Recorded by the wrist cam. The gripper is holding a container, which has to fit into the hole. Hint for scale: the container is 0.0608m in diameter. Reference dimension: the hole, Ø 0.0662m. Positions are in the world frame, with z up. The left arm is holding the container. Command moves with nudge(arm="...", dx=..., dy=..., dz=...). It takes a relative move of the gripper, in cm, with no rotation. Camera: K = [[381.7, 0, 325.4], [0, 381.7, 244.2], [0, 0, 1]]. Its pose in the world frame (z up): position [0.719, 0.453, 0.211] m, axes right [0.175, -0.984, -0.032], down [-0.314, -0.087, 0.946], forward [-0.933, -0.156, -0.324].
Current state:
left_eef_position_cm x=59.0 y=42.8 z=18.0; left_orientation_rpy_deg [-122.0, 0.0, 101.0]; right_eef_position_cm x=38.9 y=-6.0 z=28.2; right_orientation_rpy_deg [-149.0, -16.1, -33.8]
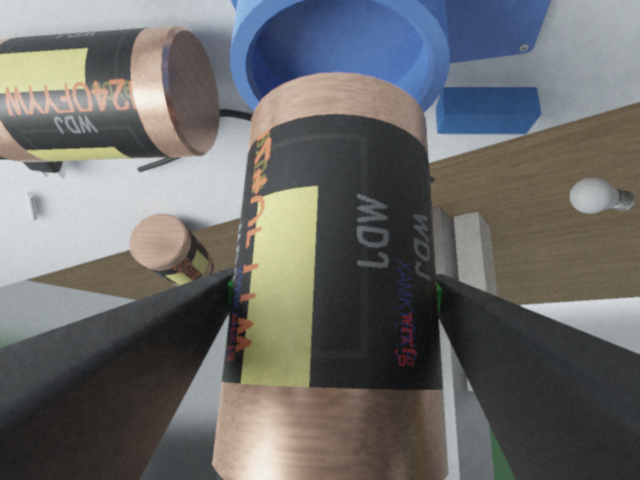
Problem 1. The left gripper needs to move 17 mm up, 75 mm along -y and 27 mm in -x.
nudge(arm="left", dx=-2.7, dy=-7.5, dz=1.7)

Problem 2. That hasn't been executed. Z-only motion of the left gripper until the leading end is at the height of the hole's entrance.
nudge(arm="left", dx=0.0, dy=0.0, dz=-2.4)
